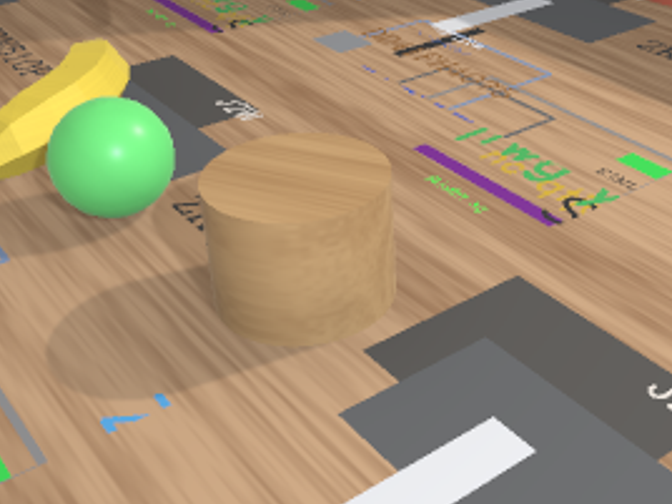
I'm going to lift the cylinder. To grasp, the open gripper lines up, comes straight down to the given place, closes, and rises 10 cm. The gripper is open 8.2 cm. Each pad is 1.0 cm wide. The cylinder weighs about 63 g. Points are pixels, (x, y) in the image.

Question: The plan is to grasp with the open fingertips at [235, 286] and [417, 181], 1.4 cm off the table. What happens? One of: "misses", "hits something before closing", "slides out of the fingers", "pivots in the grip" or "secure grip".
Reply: hits something before closing
